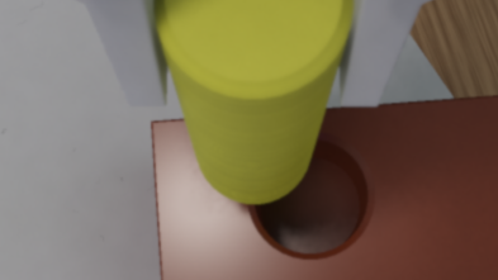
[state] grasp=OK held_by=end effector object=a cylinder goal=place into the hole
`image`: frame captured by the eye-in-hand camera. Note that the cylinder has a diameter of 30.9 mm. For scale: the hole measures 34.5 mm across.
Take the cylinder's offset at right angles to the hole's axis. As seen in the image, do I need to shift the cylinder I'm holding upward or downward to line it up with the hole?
downward
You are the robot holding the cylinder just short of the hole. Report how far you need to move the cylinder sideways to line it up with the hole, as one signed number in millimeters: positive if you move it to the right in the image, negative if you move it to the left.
+15.5 mm
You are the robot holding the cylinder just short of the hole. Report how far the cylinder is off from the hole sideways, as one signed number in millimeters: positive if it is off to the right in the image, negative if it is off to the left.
-15.5 mm
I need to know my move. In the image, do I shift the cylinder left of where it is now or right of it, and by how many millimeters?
Right of it, 15.5 mm
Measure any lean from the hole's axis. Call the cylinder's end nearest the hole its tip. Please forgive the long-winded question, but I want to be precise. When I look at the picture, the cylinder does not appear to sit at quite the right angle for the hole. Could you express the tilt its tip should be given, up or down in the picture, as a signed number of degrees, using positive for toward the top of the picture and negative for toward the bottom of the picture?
+5°
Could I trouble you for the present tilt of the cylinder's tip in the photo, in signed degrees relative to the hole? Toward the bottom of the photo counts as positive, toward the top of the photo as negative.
+5°
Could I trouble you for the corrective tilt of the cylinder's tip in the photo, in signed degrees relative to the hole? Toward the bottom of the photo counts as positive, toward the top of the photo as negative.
-5°
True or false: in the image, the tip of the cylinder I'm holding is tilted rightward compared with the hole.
False
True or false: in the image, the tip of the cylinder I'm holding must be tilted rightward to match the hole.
True
